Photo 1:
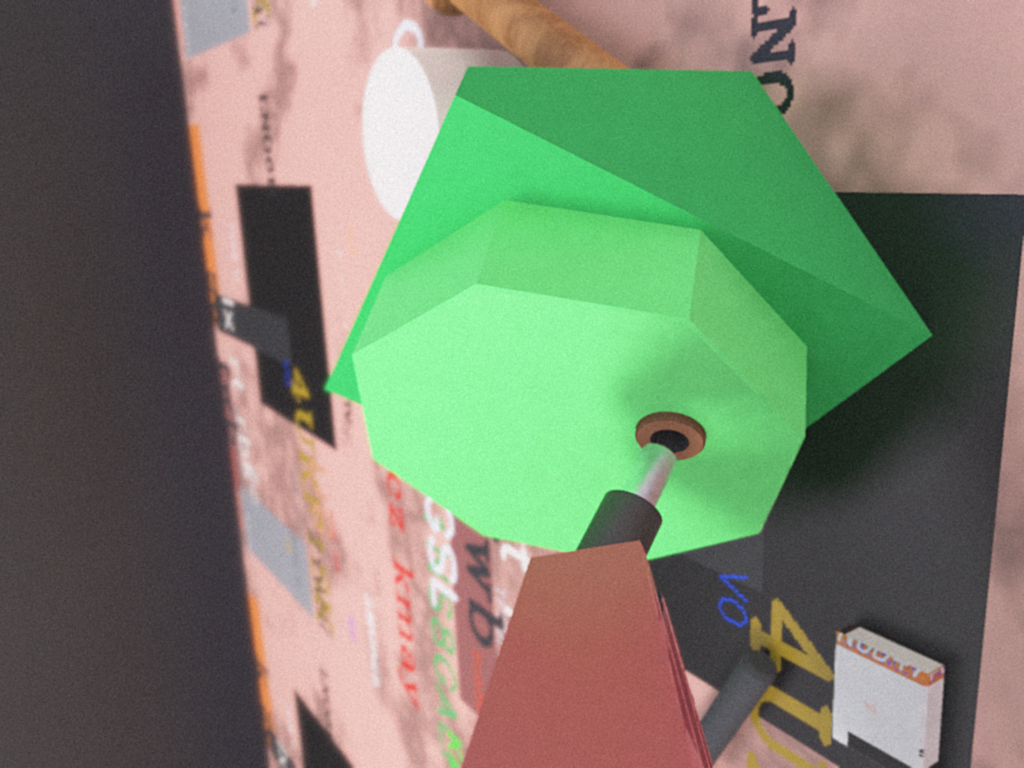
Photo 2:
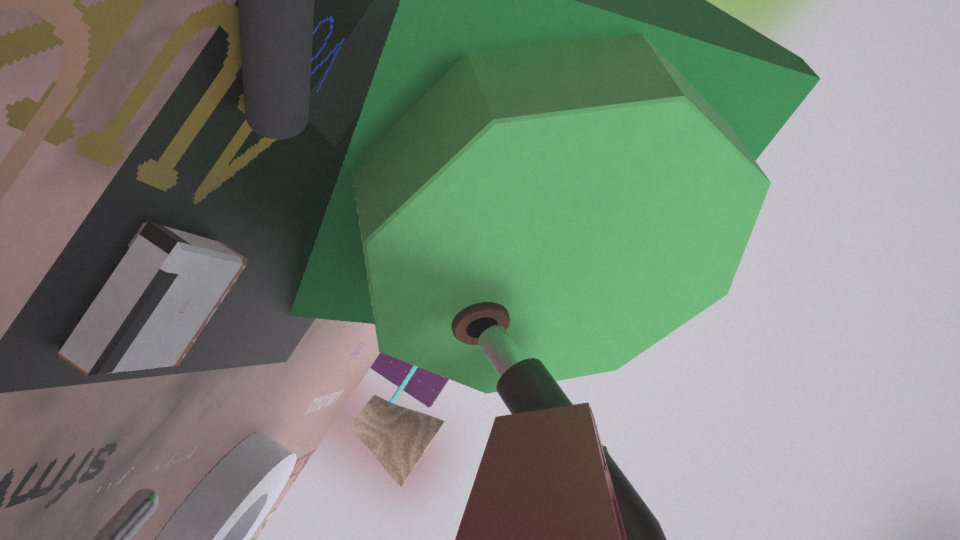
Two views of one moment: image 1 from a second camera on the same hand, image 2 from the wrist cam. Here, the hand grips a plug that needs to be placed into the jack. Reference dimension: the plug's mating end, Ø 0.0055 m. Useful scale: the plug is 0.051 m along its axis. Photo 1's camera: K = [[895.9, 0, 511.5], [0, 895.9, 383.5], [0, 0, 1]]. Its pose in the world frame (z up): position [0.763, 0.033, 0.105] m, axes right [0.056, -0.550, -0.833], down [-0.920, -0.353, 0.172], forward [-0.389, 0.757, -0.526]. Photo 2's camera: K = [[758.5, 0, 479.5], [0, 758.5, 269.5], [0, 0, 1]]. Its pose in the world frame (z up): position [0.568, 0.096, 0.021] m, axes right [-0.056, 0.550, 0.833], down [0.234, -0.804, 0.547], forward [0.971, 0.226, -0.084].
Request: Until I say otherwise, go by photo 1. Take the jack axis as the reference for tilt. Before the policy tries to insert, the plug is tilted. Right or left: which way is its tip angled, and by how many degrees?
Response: Right, 15 degrees
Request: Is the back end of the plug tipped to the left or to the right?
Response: left
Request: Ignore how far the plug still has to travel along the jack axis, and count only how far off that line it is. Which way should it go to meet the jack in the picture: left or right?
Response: Right
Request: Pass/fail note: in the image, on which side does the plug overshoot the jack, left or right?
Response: Left
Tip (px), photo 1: (661, 451)
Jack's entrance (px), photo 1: (669, 441)
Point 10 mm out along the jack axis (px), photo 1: (662, 496)
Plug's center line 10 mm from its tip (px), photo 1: (635, 504)
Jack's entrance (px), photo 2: (482, 327)
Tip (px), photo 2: (489, 333)
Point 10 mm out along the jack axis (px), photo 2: (494, 372)
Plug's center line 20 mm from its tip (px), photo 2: (547, 417)
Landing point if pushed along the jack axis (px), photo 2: (487, 325)
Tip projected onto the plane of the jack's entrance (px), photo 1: (663, 441)
